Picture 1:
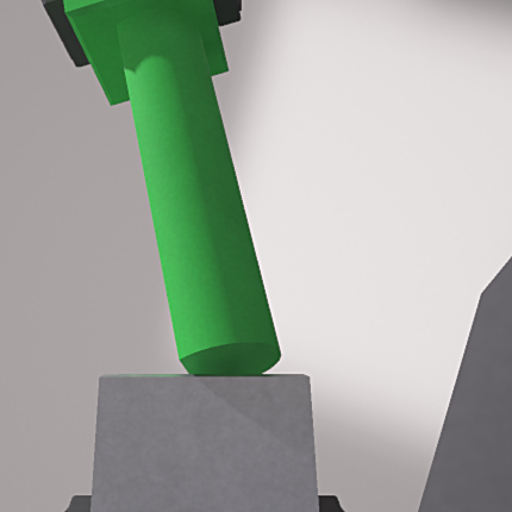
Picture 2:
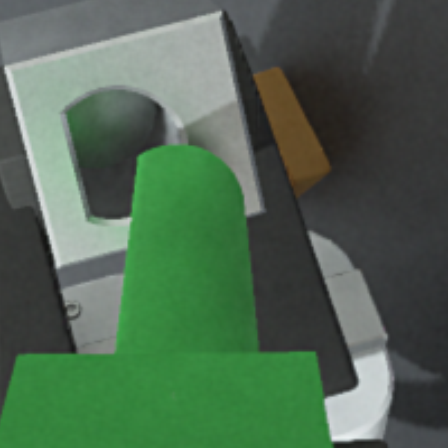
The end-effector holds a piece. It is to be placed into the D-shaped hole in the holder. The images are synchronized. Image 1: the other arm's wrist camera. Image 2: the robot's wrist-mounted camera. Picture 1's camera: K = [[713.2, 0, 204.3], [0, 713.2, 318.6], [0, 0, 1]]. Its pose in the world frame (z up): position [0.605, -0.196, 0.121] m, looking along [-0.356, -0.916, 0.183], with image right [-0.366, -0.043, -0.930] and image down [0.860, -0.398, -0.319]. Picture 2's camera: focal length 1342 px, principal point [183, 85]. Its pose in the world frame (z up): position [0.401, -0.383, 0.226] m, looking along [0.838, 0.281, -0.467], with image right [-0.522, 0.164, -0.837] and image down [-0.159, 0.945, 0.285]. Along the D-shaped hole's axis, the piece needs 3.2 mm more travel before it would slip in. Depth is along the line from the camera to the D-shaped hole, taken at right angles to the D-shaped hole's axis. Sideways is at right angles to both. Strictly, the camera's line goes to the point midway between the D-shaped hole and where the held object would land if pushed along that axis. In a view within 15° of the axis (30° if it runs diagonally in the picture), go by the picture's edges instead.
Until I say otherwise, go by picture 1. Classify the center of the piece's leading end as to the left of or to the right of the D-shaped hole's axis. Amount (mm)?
6.9 mm right
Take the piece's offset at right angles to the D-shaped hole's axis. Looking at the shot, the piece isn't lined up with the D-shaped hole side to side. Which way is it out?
Right
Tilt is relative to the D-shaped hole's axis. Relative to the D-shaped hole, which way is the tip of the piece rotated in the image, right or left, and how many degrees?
Right, 11 degrees
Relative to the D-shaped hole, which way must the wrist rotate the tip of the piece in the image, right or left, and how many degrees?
Left, 11 degrees
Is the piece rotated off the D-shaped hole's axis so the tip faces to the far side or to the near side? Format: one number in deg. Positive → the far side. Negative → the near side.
1
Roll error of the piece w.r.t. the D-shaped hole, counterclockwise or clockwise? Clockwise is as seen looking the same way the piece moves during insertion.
Clockwise
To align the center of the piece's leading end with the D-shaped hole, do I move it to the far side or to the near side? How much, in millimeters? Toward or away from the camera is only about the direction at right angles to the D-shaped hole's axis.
9.2 mm to the far side
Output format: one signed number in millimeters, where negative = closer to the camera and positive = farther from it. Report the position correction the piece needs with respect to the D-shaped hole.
9.2
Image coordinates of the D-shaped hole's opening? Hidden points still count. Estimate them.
[182, 402]
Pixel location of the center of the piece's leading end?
[222, 367]
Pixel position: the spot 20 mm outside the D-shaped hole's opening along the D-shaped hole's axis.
[183, 302]
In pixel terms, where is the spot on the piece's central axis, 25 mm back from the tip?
[195, 241]
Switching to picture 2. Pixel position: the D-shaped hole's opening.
[116, 156]
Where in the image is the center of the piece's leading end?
[177, 207]
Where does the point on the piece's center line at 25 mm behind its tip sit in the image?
[175, 276]
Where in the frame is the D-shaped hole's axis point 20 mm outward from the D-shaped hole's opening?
[134, 197]
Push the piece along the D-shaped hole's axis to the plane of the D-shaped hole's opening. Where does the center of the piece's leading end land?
[174, 201]
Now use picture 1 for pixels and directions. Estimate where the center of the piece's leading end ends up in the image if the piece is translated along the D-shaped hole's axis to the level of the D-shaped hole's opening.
[223, 385]
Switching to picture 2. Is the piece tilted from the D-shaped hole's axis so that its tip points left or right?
Right
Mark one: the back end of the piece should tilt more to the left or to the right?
right
